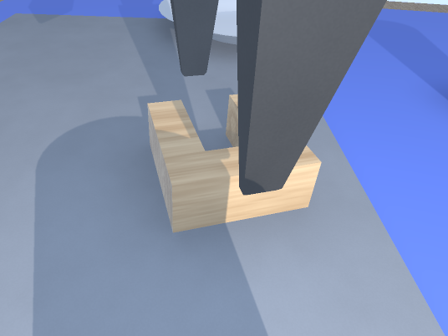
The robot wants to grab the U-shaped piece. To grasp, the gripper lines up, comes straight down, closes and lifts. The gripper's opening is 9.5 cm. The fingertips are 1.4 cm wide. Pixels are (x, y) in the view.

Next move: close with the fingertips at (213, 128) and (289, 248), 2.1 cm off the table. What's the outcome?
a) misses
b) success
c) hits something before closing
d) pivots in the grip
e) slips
b
